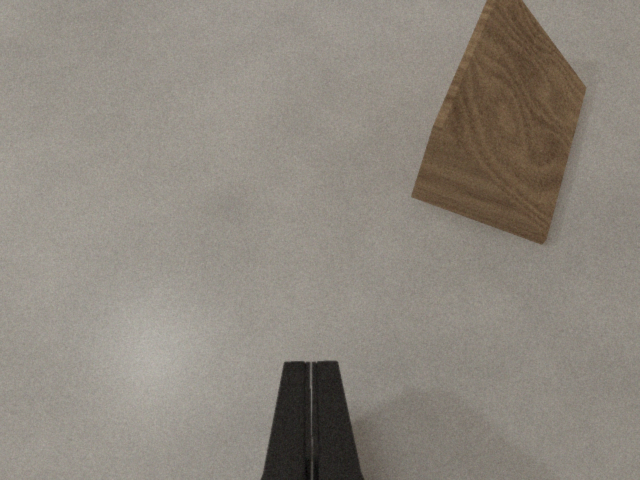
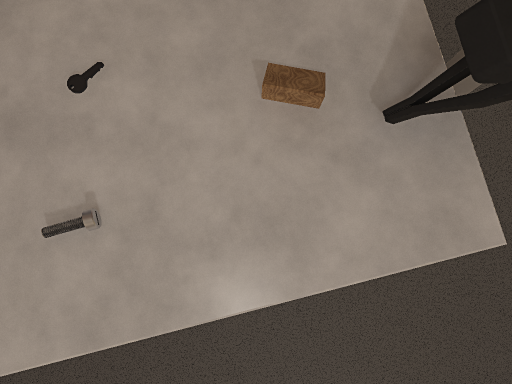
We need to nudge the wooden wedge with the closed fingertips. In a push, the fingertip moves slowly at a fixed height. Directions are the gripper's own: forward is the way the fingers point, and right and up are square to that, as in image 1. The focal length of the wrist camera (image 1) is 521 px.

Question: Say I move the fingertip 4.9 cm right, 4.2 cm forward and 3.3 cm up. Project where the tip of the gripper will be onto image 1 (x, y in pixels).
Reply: (506, 181)

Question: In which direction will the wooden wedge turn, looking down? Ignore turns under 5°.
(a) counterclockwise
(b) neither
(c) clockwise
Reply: a
